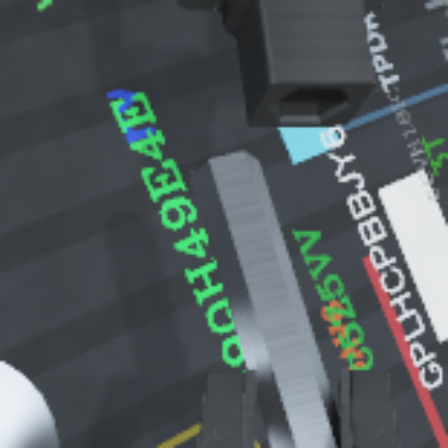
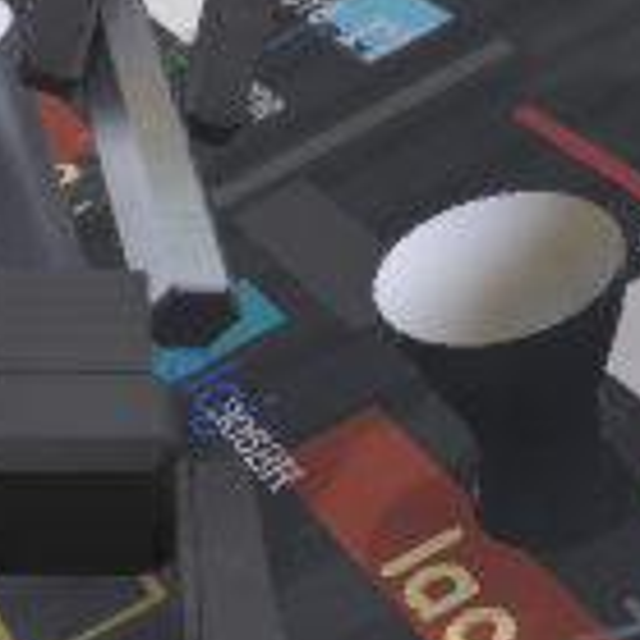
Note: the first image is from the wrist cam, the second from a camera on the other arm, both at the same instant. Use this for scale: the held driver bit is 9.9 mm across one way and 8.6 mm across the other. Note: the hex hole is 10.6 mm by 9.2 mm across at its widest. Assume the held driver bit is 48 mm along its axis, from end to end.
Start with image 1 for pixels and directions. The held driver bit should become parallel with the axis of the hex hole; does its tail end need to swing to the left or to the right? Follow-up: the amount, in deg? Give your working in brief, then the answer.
Tip at (223, 164)
30 mm back along its center line: (286, 370)
If it were straight, that would be at (251, 378)
The difference has a component of 35.4 px to the right
At about 7.53 px/mm, that's 35.4 / 7.53 = 4.7 mm
Its tail end leans asin(4.7 / 30) = 9° that way, so its tip points to the left
Answer: left, 9 degrees
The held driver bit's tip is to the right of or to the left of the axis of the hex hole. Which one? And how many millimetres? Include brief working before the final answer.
Tip at (223, 164), hex hole at (310, 105)
Gap along the axis ≈ 6.2 mm
Pushed straight in, it lands at (217, 121)
Its miss has a component of 94.6 px to the left
Scale that way ≈ 7.31 px/mm
Offset = 94.6 / 7.31 = 12.9 mm
Answer: left, 12.9 mm
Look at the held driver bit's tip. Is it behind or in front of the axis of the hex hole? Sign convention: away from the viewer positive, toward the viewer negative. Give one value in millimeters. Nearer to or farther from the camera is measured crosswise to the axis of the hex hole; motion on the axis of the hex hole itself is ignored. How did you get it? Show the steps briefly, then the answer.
Image 1: tip at (223, 164), hex hole at (310, 105)
Image 2: tip at (193, 320), hex hole at (63, 327)
Let g be the gap along the axis, d the offset away from image 1's camera, and s the offset to the right in image 1
s ≈ -12.9 mm
In image 1 it looks 5.8 mm out along the axis: 0.91 g + 0.41 d + 0.02 s = 5.8
In image 2 it looks 0.6 mm out along the axis: 0.66 g - 0.72 d + 0.23 s = 0.6
Solving: g = 6.3 mm, d = 0.8 mm
Answer: 0.8
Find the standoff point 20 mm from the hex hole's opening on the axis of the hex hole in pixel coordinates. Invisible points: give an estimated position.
(331, 246)
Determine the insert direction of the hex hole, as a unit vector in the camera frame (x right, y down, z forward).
[-0.13, -0.98, 0.14]
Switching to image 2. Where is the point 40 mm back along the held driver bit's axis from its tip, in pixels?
(120, 62)
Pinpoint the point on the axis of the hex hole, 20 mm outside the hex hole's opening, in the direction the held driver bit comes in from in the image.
(62, 191)
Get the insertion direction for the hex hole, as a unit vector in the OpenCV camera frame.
[-0.01, 0.73, -0.69]
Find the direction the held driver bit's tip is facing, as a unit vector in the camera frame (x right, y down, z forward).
[0.14, 0.76, -0.64]
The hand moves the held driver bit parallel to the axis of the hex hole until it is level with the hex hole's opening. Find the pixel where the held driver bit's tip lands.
(197, 365)
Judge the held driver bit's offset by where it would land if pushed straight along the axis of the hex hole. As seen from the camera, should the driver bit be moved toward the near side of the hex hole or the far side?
near
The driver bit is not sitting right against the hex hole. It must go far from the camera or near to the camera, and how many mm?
Near to the camera, by 5.3 mm.
